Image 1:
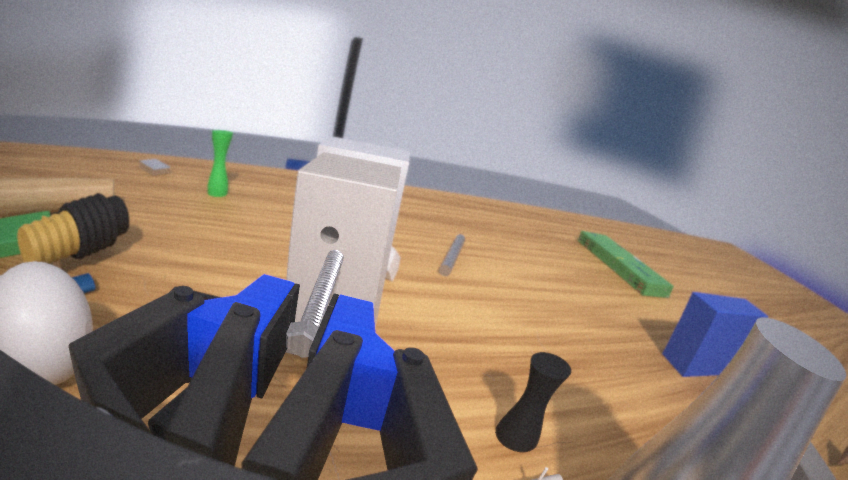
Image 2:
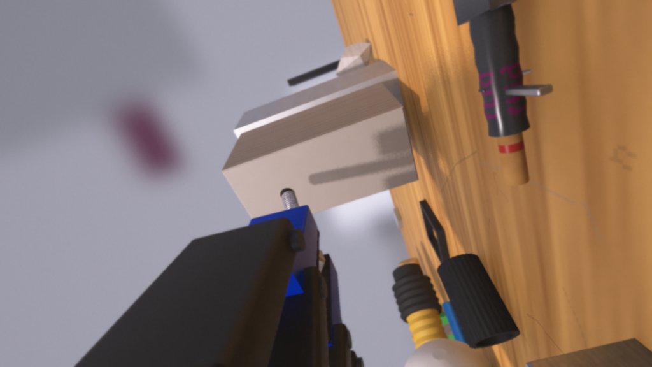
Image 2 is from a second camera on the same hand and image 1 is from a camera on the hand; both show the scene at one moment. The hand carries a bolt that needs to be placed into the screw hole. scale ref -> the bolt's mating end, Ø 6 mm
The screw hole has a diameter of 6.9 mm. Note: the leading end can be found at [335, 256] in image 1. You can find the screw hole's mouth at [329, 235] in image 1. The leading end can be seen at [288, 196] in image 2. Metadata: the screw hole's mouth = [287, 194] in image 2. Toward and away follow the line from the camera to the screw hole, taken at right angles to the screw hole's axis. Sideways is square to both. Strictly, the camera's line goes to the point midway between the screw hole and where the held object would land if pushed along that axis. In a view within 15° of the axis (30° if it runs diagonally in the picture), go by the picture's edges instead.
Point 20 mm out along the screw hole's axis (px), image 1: [317, 257]
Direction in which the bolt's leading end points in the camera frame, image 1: [0.04, -0.51, 0.86]
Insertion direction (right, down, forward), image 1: [-0.02, -0.34, 0.94]
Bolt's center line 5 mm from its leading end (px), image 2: [290, 203]
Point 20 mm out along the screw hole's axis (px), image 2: [284, 222]
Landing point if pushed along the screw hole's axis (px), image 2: [290, 184]
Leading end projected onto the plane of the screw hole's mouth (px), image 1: [340, 245]
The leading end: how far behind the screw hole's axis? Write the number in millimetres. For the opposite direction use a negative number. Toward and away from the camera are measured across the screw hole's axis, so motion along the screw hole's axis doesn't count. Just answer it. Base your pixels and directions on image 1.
1.6
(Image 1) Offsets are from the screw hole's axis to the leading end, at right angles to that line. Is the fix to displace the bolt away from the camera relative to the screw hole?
No
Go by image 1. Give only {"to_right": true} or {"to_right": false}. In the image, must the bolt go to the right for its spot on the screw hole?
{"to_right": false}
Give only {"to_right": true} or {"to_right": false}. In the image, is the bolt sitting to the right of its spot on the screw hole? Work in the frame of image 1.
{"to_right": true}
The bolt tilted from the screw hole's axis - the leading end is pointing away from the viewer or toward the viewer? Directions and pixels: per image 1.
Toward
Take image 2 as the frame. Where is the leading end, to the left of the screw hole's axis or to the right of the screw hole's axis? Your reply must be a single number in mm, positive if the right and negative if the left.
0.5
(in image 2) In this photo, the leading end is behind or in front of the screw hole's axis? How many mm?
In front, 5.5 mm
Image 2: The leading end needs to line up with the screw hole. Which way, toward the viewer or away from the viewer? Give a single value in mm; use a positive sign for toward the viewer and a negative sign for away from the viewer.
-5.5
